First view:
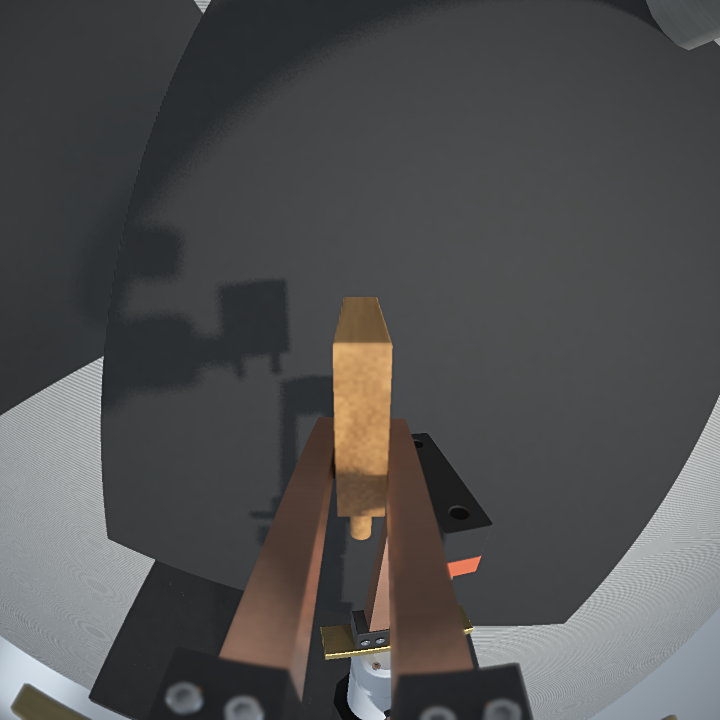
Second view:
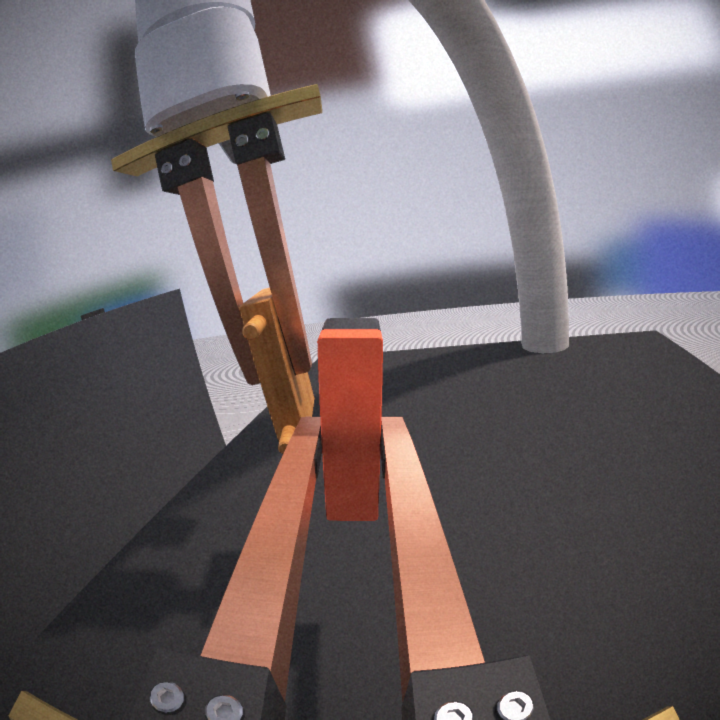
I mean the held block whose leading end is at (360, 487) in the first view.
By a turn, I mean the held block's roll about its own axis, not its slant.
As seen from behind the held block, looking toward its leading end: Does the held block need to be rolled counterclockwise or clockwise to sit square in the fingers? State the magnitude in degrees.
2 degrees clockwise

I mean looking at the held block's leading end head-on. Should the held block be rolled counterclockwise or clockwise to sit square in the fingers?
Counterclockwise

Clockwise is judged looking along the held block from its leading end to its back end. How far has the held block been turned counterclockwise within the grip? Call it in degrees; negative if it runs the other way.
-2

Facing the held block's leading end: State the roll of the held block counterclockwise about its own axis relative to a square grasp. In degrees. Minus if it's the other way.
-2
